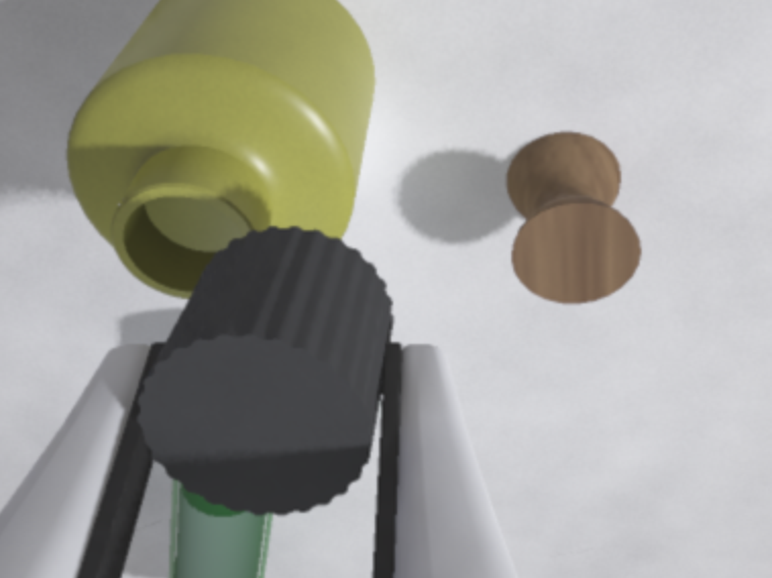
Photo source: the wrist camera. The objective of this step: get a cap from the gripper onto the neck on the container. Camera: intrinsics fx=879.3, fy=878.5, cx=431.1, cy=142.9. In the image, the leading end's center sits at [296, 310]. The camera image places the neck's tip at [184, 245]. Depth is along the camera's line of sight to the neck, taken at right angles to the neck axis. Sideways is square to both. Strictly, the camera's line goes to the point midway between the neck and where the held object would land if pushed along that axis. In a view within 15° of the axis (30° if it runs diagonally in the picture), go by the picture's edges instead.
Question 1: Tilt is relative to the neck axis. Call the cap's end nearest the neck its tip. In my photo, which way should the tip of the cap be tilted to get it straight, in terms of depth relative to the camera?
Toward the camera
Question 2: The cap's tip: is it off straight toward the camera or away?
Away, by 5°.
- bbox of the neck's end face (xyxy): [112, 187, 255, 299]
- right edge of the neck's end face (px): [254, 266]
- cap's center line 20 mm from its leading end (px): [262, 408]
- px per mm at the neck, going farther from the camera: 5.0
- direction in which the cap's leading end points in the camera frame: [0.07, -0.43, 0.90]
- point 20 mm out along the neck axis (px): [143, 340]
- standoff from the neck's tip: 10.2 mm
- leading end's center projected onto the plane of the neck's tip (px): [306, 264]
